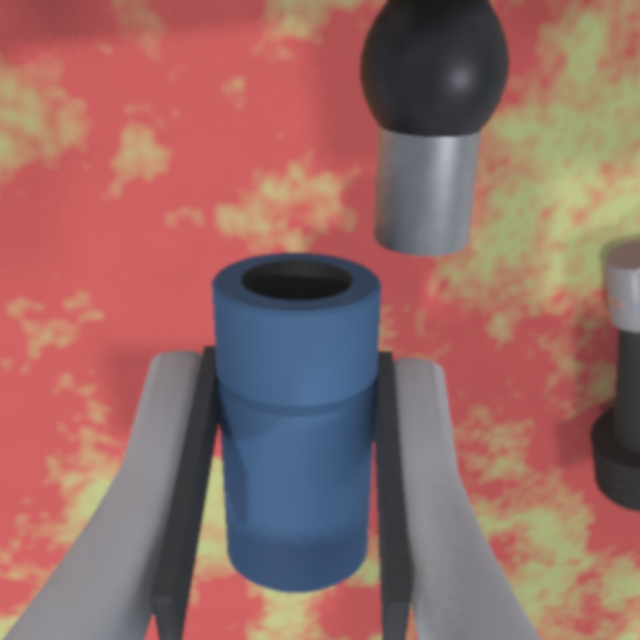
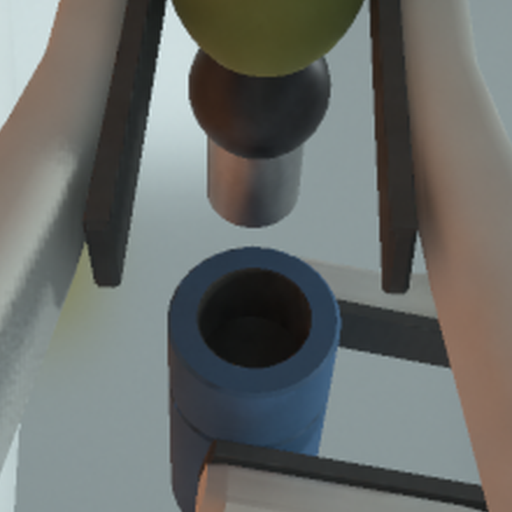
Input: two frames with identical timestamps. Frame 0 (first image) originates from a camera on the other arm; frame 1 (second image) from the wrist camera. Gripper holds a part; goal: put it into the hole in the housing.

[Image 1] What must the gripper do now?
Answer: Move the part 12.3 mm left and 1.9 mm closer to the camera. Then slide it straight in.
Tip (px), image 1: (420, 240)
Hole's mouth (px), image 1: (297, 279)
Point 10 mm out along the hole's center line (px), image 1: (296, 179)
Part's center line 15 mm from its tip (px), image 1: (432, 80)
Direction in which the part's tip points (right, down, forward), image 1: [-0.03, 0.85, 0.52]
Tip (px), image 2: (252, 192)
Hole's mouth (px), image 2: (254, 316)
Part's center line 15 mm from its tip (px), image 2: (259, 93)
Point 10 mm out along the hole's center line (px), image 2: (259, 257)
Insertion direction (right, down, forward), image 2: [-0.07, 0.72, 0.69]
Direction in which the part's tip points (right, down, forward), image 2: [-0.07, 0.72, 0.69]
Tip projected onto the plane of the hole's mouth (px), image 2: (251, 215)
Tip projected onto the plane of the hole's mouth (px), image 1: (417, 277)

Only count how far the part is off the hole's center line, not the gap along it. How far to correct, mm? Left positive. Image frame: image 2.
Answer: -1.1 mm

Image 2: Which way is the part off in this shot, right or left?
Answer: It's off to the left.
